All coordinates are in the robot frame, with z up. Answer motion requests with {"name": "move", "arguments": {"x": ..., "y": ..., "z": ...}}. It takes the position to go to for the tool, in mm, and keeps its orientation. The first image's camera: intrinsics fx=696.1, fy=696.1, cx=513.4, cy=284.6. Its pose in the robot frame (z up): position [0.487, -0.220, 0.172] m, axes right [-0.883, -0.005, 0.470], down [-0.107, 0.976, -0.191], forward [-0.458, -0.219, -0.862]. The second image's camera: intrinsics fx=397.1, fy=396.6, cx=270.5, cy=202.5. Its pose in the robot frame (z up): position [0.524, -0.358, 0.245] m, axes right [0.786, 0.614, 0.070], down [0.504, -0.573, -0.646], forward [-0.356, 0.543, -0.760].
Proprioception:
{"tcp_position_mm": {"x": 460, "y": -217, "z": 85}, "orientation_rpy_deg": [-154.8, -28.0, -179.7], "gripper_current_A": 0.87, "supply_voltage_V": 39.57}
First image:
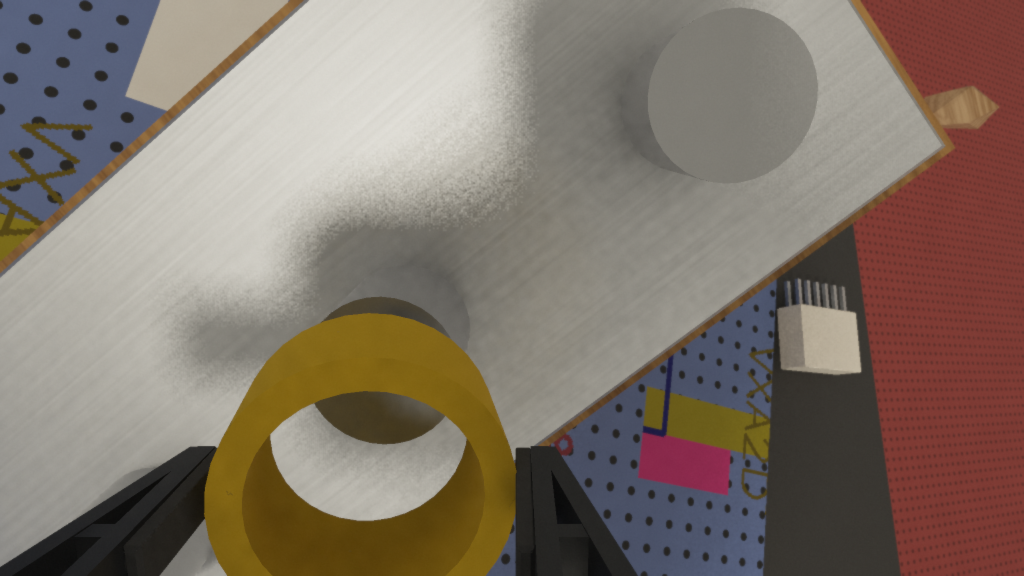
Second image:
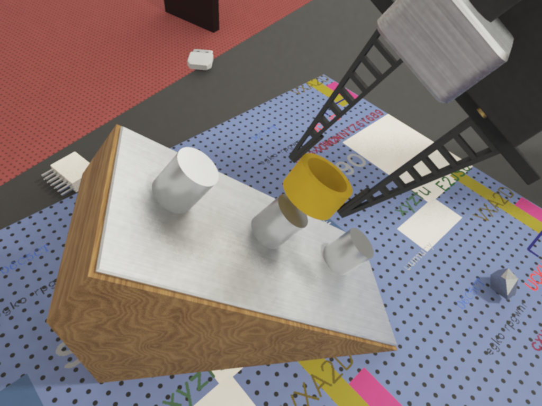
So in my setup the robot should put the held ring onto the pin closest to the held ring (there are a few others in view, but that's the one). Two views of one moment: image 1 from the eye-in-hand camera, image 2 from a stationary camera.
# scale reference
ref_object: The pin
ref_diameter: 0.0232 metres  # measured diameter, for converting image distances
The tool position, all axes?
{"x": 460, "y": -217, "z": 85}

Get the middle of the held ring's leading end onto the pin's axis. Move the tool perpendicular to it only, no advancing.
{"name": "move", "arguments": {"x": 461, "y": -222, "z": 87}}
